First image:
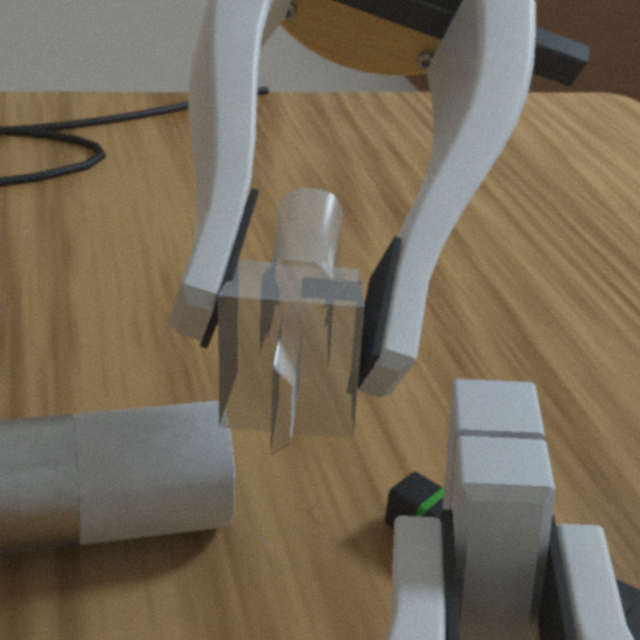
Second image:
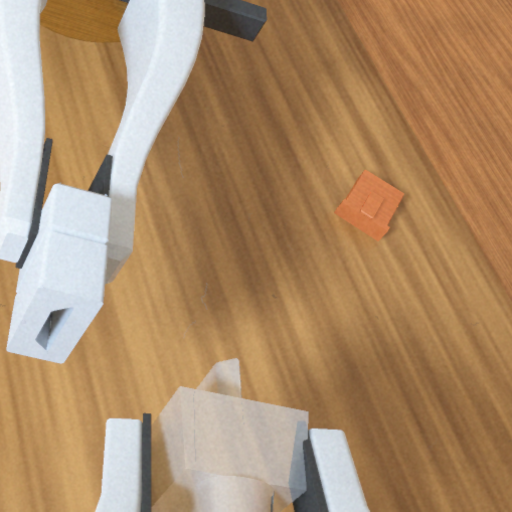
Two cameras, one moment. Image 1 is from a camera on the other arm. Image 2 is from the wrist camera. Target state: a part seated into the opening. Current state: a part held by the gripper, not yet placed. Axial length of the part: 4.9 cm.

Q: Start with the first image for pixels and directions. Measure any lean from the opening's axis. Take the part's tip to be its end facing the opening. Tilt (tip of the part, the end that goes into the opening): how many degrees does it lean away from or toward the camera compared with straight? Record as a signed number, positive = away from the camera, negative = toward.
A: 5°

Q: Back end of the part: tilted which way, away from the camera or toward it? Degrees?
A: Toward the camera, 5°

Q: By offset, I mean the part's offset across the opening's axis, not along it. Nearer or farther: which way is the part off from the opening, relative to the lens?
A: Nearer

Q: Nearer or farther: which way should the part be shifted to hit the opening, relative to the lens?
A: Farther

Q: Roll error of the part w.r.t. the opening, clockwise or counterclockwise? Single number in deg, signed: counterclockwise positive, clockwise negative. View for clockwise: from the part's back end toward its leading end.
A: +3

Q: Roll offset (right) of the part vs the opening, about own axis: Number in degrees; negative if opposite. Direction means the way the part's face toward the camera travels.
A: +3

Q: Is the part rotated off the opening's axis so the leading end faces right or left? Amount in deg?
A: 0°
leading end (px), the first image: [281, 414]
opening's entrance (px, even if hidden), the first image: [486, 455]
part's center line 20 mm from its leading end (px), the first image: [294, 335]
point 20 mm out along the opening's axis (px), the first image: [478, 379]
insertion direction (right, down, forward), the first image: [-0.06, 0.44, -0.89]
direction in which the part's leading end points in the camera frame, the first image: [-0.06, 0.52, -0.85]
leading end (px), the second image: [212, 379]
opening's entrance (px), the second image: [51, 328]
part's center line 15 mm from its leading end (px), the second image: [215, 456]
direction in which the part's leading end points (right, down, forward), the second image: [0.07, -0.74, 0.66]
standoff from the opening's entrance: 4.3 mm
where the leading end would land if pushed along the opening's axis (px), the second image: [212, 358]
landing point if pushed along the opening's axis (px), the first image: [278, 431]
